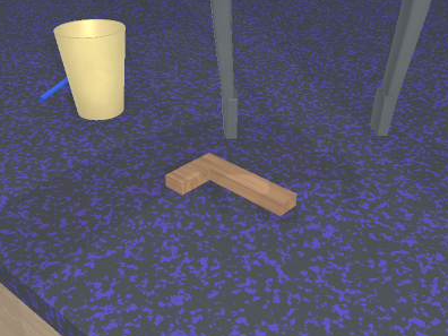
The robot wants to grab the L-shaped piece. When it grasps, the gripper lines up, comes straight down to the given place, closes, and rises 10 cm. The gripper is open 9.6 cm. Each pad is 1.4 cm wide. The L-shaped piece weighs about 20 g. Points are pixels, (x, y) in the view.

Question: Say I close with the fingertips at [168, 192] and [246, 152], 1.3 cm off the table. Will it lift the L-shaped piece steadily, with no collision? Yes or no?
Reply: No
